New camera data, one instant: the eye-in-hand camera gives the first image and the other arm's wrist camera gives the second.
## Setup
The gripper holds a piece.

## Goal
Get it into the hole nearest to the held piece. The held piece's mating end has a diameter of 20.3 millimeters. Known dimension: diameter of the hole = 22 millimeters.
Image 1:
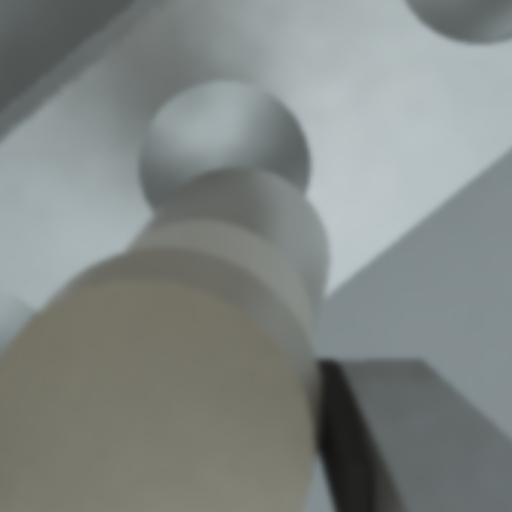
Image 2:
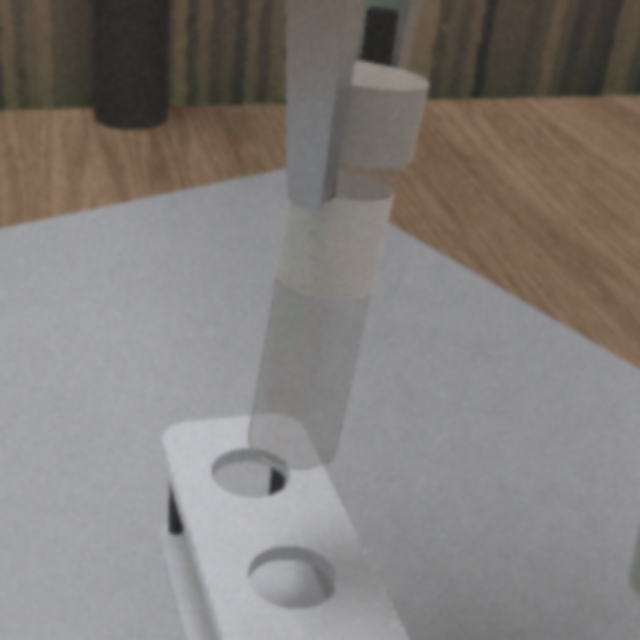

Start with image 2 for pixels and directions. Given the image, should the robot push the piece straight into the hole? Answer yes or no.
No. Tilt the piece's tail end 4.5° left and 6.0° closer to the camera, pivoting on its tip. Shift the piece 3.6 mm right and 1.2 mm closer to the camera. Then slide it straight in.
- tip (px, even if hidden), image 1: (238, 257)
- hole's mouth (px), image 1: (225, 167)
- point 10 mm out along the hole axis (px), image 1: (228, 180)
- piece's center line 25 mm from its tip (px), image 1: (217, 298)
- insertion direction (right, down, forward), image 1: [0.01, -0.17, 0.98]
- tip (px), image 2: (290, 447)
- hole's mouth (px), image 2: (292, 576)
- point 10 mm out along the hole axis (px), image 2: (296, 545)
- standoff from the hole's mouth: 37.9 mm
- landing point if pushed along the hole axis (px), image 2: (278, 571)
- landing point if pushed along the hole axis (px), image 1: (225, 196)
